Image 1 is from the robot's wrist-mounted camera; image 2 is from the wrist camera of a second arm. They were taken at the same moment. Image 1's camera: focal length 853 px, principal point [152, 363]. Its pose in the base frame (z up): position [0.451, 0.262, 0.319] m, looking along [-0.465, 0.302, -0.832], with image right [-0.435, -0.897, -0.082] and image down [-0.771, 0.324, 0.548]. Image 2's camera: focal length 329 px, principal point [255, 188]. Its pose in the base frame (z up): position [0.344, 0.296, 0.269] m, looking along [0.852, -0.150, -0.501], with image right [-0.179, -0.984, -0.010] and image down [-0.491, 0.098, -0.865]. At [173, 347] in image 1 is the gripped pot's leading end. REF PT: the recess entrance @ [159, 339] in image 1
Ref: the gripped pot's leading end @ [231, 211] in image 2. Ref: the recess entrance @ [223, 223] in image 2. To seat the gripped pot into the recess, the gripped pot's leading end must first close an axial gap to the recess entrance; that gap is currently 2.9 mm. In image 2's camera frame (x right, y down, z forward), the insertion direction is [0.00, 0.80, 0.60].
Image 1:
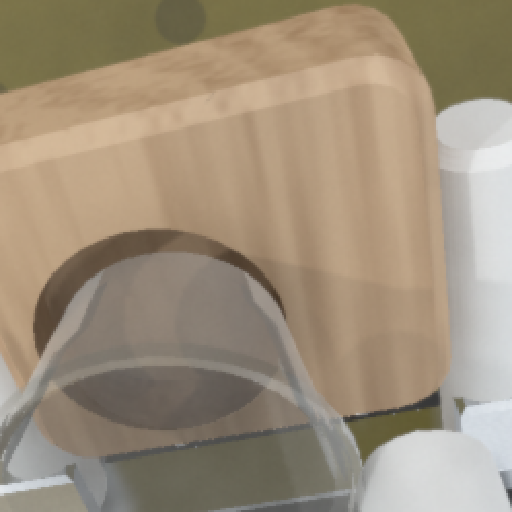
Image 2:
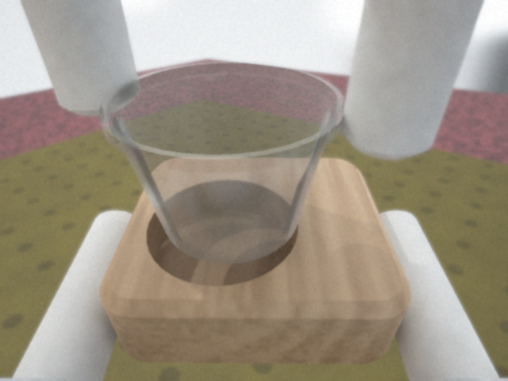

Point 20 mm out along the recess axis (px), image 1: [153, 452]
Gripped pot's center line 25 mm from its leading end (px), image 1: [168, 502]
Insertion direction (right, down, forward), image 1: [0.04, -0.64, 0.77]
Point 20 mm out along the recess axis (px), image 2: [216, 142]
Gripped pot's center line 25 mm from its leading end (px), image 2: [225, 98]
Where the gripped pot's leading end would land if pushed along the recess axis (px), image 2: [232, 221]
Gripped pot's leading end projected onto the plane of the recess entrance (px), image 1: [173, 333]
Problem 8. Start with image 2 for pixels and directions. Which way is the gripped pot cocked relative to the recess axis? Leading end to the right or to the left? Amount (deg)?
0°
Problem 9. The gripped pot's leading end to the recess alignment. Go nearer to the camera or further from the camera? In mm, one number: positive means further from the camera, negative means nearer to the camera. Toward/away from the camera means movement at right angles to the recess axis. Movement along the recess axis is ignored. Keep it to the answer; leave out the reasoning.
-0.2
